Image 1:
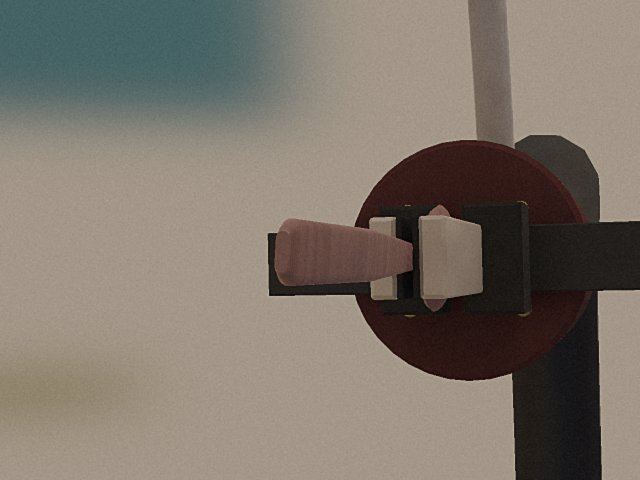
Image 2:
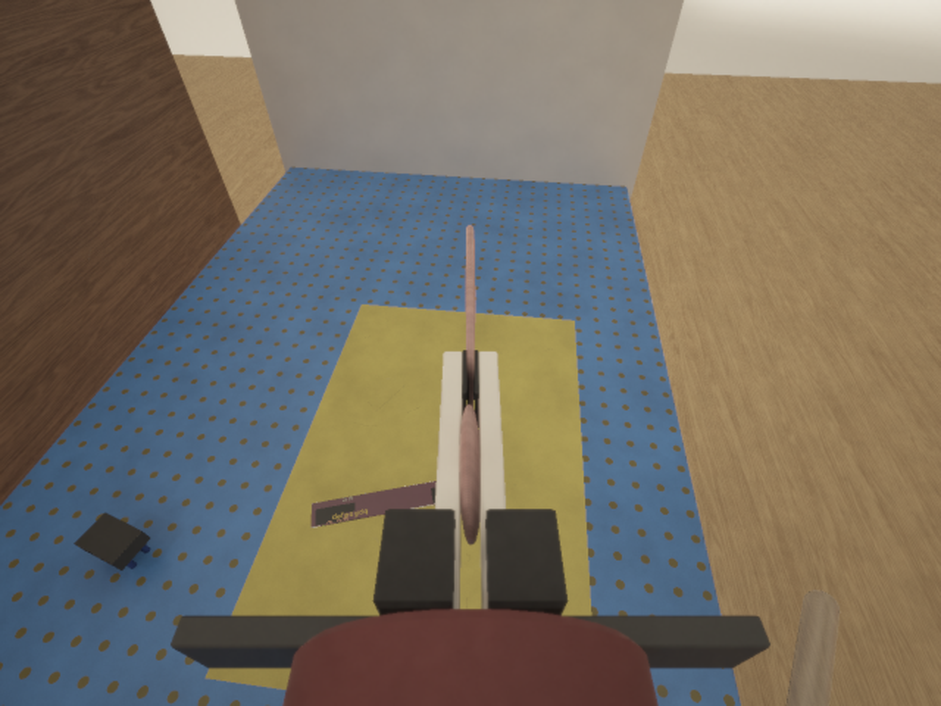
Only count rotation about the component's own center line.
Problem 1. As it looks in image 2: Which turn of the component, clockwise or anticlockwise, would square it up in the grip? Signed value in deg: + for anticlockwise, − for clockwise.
-4.7
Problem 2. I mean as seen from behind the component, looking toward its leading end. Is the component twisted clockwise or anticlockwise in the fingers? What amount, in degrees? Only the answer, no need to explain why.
4.7 degrees anticlockwise
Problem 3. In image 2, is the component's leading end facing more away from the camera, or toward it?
away
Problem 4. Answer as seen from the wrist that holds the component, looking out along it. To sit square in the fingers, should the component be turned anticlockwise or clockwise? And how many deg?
4.7 degrees clockwise
